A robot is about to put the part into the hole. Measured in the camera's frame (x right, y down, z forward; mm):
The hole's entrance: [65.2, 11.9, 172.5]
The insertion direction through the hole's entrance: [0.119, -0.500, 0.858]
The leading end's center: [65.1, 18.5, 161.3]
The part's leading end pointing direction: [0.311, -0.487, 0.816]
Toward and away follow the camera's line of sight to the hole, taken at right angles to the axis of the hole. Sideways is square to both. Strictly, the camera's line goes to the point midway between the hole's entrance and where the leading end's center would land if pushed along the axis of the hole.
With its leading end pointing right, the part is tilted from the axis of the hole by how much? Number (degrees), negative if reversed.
10
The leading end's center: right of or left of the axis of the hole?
right
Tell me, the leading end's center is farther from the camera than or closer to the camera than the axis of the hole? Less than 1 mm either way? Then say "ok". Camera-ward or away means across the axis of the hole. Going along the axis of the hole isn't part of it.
ok
